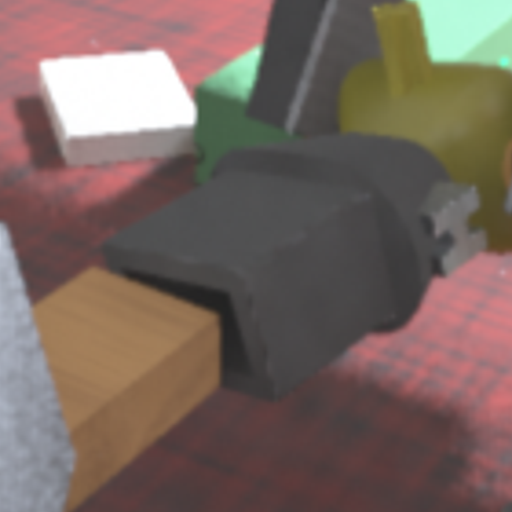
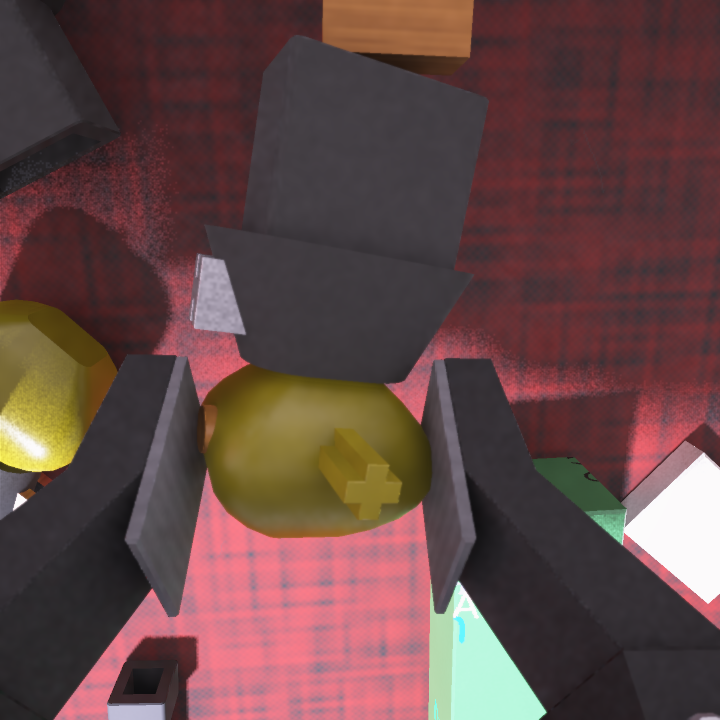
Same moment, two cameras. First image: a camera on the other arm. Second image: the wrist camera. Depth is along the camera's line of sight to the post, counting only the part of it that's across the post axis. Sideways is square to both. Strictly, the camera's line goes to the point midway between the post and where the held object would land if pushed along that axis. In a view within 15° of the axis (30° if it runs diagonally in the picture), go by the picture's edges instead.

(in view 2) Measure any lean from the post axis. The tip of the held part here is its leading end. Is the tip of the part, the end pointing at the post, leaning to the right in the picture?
Yes
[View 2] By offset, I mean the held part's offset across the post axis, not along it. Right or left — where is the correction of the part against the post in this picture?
Right
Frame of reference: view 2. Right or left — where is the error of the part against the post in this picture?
Left
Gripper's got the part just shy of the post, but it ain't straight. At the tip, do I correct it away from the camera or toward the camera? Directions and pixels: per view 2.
Toward
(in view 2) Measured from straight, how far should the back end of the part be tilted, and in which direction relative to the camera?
6°, away from the camera
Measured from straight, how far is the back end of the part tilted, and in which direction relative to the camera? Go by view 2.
6°, toward the camera
